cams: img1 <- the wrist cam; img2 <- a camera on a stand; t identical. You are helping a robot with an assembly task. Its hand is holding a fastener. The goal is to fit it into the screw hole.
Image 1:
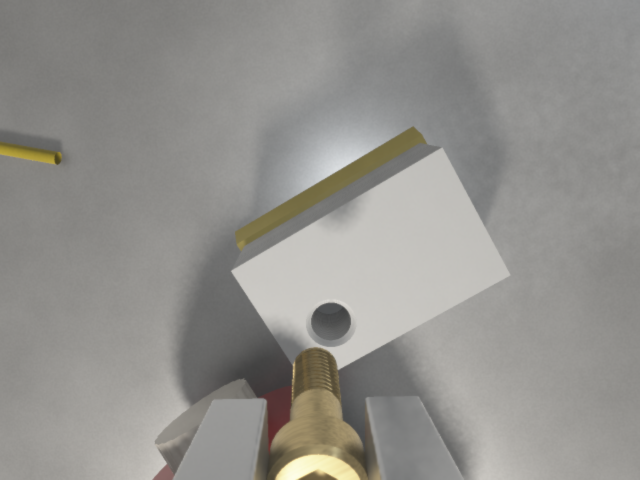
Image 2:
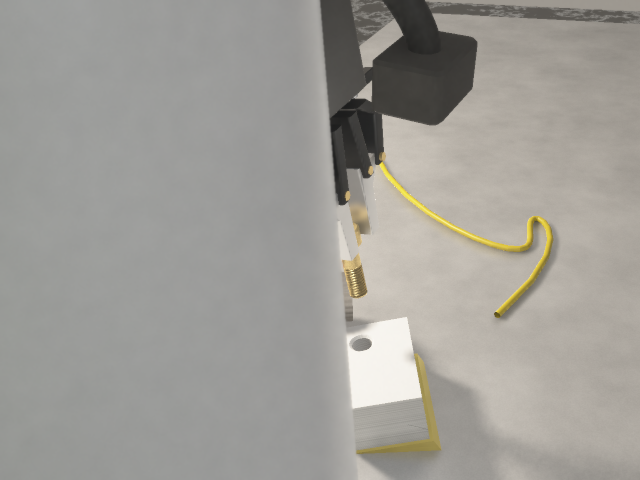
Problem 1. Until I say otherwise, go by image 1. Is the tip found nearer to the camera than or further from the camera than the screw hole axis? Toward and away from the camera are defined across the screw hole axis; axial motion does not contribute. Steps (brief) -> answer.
Image 1: tip at [315, 366], screw hole at [331, 323]
Image 2: tip at [358, 293], screw hole at [361, 342]
Let g be the gap along the axis, d the offset away from image 1's camera, and s the offset to the right in image 1
s ≈ -4.5 mm
In image 1 it looks 9.1 mm out along the axis: 0.37 g + 0.93 d + 0.04 s = 9.1
In image 2 it looks 26.0 mm out along the axis: 0.78 g + 0.34 d - 0.53 s = 26.0
Solving: g = 31.4 mm, d = -2.5 mm
Final answer: Nearer
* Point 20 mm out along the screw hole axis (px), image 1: [334, 353]
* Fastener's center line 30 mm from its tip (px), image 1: [316, 448]
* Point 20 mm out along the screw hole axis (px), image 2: [355, 314]
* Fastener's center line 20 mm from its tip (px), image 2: [351, 262]
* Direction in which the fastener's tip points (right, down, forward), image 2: [0.21, 0.84, 0.50]
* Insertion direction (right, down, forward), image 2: [0.21, 0.84, 0.50]
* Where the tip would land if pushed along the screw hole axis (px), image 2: [368, 338]
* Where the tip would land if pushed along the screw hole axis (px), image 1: [314, 315]
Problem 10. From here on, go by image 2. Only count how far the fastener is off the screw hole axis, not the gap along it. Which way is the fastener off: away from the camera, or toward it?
away
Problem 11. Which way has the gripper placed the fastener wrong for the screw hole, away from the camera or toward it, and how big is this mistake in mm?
Away from the camera, 2.4 mm.
